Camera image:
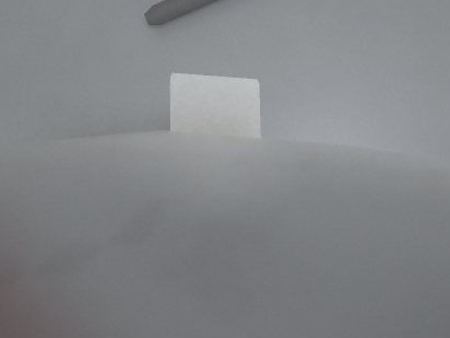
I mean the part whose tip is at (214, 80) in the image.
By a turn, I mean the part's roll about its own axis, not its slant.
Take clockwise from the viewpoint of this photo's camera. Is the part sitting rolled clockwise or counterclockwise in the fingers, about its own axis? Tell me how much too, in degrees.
Clockwise, 11 degrees
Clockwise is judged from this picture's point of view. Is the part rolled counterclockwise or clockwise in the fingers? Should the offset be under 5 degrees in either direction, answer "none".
Clockwise
